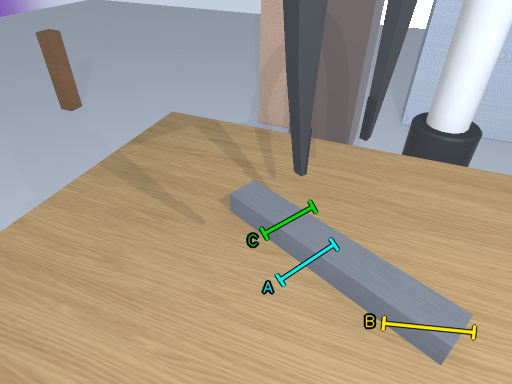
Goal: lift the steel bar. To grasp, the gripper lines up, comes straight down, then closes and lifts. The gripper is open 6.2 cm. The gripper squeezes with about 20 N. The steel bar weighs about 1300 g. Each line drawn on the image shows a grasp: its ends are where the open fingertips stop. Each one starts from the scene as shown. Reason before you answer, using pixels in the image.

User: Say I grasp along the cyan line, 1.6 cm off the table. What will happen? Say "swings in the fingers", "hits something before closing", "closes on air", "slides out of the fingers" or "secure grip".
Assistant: Open fingertips: (280, 280) and (334, 244)
Way in: a finger hits the steel bar at (334, 236).
Answer: hits something before closing

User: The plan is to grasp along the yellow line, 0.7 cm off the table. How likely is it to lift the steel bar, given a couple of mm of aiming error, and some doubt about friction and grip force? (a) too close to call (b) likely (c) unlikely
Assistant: Open fingertips: (383, 323) and (473, 332)
Way in: clear.
The fingers overlap it by 1.5 cm from their tips.
They meet a corner or a slope.
That's too steep for friction to hold.
Answer: c
